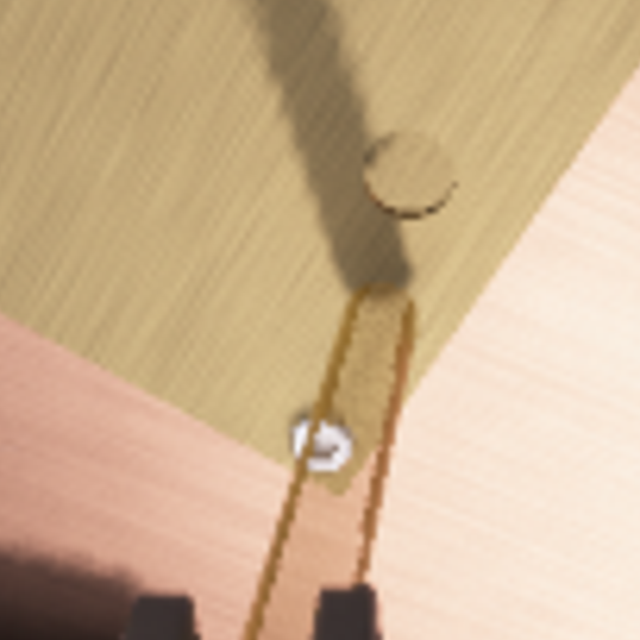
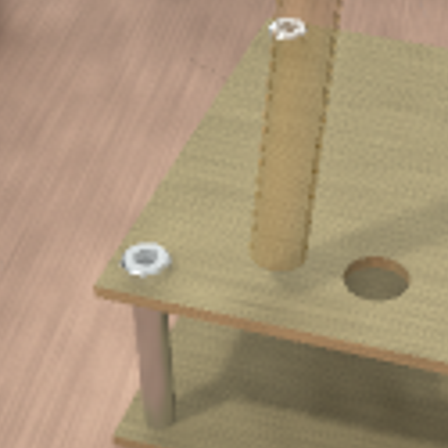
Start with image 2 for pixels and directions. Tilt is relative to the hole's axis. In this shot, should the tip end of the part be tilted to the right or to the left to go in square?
It should be tilted to the right.

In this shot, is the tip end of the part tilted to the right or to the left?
It's tilted to the left.

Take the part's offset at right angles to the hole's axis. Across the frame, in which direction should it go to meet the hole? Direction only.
right

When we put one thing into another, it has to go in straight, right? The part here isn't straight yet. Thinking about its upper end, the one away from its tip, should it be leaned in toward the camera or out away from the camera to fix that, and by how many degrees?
In toward the camera, 3 degrees.

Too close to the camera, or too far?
Too close.

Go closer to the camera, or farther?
Farther.
